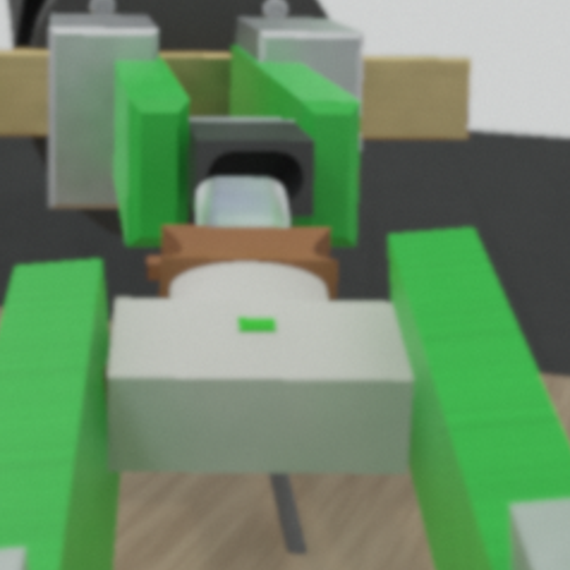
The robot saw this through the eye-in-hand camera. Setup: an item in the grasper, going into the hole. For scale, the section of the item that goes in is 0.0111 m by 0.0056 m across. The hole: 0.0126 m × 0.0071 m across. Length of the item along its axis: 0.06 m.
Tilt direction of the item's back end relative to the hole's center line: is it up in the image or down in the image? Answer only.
down
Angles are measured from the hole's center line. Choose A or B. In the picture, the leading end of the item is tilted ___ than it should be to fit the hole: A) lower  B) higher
B
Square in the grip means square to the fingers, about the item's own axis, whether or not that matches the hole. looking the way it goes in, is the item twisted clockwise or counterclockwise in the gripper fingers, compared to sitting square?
clockwise
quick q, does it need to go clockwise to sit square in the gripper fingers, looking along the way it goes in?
no
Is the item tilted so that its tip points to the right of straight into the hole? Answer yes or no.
yes
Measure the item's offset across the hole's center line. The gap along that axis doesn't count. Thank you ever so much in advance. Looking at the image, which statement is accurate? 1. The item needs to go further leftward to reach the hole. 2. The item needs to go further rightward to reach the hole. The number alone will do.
2
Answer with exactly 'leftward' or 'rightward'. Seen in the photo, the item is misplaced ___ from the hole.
leftward
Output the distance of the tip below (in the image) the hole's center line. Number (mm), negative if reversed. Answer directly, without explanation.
0.6
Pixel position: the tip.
(240, 198)
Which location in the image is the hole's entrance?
(255, 178)
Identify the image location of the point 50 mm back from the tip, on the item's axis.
(255, 378)
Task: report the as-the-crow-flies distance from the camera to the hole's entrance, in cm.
21.4 cm
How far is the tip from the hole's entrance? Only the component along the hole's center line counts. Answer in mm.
Can't tell exactly when looking along the axis: about 2 to 25 mm. A side view would settle it.
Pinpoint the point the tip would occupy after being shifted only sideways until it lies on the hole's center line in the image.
(265, 192)
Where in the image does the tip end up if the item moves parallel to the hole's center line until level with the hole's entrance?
(231, 183)
